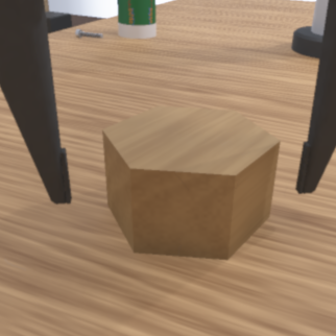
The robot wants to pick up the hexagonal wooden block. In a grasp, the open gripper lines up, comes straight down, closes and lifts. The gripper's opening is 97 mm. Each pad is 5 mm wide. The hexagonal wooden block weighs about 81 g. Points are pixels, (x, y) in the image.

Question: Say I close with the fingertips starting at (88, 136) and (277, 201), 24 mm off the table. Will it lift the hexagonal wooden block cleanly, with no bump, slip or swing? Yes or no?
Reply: Yes
